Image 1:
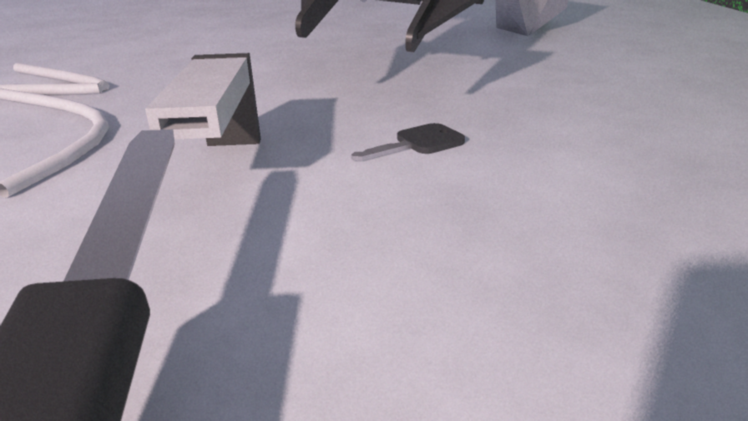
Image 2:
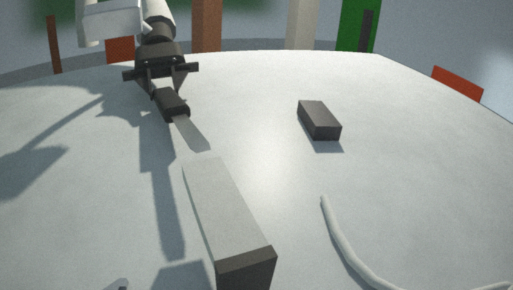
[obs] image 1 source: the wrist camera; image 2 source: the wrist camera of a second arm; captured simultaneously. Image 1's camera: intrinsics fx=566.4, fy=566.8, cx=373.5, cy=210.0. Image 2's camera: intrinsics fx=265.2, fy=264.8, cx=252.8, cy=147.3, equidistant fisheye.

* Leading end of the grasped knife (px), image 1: (157, 130)

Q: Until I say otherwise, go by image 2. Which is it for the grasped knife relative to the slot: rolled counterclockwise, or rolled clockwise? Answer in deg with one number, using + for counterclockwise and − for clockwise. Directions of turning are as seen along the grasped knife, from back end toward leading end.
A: -2
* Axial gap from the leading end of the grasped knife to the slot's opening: 12.2 mm
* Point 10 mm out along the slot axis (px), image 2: (197, 157)
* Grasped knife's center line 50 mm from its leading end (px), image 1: (116, 230)
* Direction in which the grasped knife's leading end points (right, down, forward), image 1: [-0.12, -0.58, 0.81]
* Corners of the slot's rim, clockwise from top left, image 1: (157, 118), (206, 116), (208, 128), (160, 130)
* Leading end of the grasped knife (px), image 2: (203, 151)
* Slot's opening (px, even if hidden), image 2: (201, 167)
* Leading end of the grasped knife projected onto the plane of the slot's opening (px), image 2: (208, 162)

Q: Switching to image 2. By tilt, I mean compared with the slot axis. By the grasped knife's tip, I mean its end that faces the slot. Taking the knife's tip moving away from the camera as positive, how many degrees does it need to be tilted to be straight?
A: 6°

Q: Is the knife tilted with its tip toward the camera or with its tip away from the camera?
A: It's tilted 6° with its tip toward the camera.
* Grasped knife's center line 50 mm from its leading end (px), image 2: (183, 123)
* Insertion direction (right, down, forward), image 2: [0.39, 0.53, -0.76]

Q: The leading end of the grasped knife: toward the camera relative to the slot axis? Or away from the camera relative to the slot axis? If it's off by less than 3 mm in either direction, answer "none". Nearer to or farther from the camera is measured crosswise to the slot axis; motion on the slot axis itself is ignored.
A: none

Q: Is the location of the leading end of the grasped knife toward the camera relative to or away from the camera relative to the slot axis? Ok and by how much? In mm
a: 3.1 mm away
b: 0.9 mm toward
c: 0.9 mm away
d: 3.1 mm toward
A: b

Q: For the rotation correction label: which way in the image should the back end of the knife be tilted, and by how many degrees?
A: Right, 6°

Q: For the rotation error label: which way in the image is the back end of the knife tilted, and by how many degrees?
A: Left, 6°
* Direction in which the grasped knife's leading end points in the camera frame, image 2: [0.46, 0.41, -0.79]
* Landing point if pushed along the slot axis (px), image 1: (168, 117)
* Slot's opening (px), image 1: (183, 123)
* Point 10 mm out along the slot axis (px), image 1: (175, 134)

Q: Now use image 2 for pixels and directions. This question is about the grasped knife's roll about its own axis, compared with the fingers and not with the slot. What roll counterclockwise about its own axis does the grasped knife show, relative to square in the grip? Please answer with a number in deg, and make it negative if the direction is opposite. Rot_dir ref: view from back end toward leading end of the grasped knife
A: -1
